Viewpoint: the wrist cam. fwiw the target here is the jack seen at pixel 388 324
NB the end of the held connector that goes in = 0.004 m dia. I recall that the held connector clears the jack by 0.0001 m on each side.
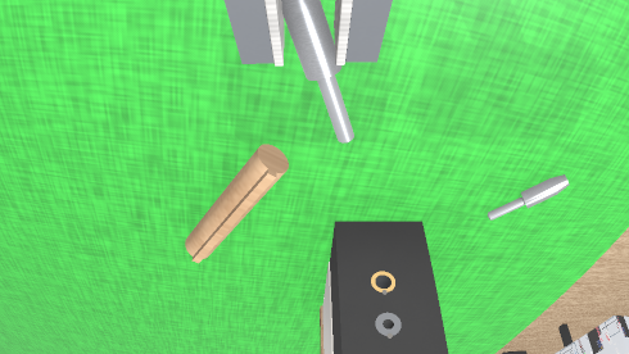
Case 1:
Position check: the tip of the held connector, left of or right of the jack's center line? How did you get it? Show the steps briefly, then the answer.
Tip at (346, 139), jack at (388, 324)
Gap along the axis ≈ 83.2 mm
Pushed straight in, it lands at (324, 310)
Its miss has a component of 65.5 px left
Scale that way ≈ 2.67 px/mm
Offset = 65.5 / 2.67 = 24.5 mm
Answer: Left
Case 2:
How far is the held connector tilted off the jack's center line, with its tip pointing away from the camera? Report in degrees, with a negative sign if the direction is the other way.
-1
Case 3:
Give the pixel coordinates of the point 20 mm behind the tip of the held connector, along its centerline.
(320, 63)
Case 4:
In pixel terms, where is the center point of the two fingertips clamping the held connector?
(309, 44)
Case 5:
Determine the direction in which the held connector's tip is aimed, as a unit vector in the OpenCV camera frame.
[0.31, 0.76, 0.57]
